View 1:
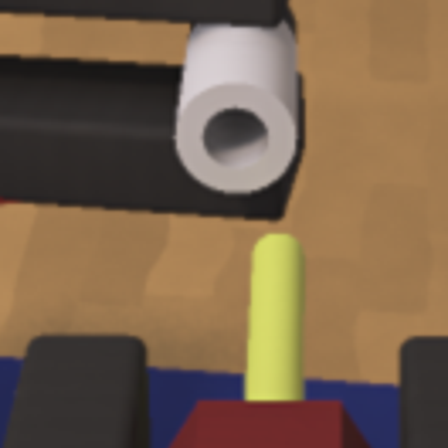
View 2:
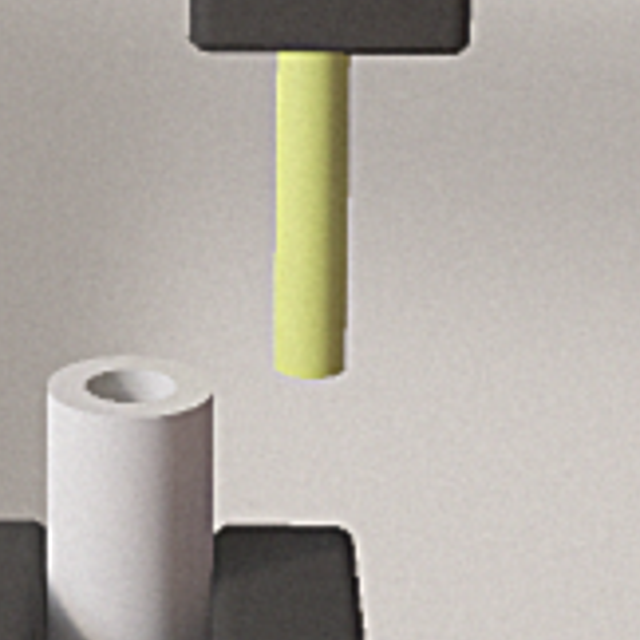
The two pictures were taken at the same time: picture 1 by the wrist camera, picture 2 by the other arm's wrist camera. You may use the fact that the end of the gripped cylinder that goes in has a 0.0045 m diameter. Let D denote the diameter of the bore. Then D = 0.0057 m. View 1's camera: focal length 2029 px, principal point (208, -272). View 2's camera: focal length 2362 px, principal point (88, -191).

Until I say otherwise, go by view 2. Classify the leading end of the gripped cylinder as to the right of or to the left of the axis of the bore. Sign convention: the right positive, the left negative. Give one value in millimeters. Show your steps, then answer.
Tip at (310, 366), bore at (130, 385)
Gap along the axis ≈ 0.2 mm
Pushed straight in, it lands at (310, 368)
Its miss has a component of 179.8 px to the right
Scale that way ≈ 16.2 px/mm
Offset = 179.8 / 16.2 = 11.1 mm
=> 11.1

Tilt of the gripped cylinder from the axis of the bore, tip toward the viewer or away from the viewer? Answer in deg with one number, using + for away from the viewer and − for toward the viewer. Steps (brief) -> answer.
Tip at (310, 366)
10 mm back along its center line: (312, 210)
If it were straight, that would be at (312, 210)
The difference has a component of 0.0 px away from the viewer
At about 4.77 px/mm, that's 0.0 / 4.77 = 0.0 mm
Its back end leans asin(0.0 / 10) = 0° that way
=> 0

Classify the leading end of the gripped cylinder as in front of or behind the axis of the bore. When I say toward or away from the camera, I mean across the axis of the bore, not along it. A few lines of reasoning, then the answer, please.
View 2: tip at (310, 366), bore at (130, 385)
View 1: tip at (278, 256), bore at (235, 137)
Let g be the gap along the axis, d the offset away from view 2's camera, and s the offset to the right in view 2
s ≈ 11.1 mm
In view 2 it looks 1.3 mm out along the axis: 0.93 g + 0.36 d - 0.01 s = 1.3
In view 1 it looks 4.5 mm across the axis (right is positive): 1.0 d + 0.08 s = 4.5
Solving: g = 0.1 mm, d = 3.6 mm
=> Behind
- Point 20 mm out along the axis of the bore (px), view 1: (226, 260)
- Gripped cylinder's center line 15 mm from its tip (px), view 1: (276, 354)
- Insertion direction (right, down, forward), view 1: [0.05, -0.27, 0.96]
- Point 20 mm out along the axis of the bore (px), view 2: (131, 66)
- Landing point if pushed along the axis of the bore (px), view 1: (278, 255)

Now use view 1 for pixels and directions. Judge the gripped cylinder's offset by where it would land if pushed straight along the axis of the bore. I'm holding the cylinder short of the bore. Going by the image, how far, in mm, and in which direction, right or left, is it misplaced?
4.2 mm, right

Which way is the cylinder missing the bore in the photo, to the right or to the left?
It's missing it to the right.
